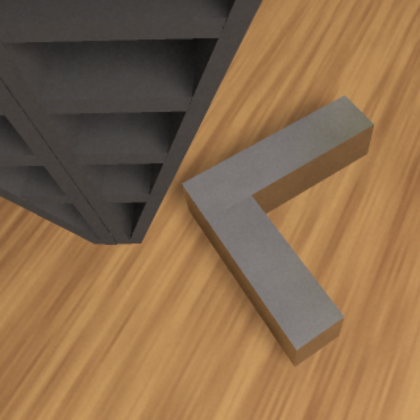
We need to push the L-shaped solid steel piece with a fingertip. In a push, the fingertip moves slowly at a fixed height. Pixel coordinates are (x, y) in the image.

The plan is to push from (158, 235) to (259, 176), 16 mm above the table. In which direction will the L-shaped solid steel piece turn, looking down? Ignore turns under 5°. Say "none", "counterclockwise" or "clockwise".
clockwise
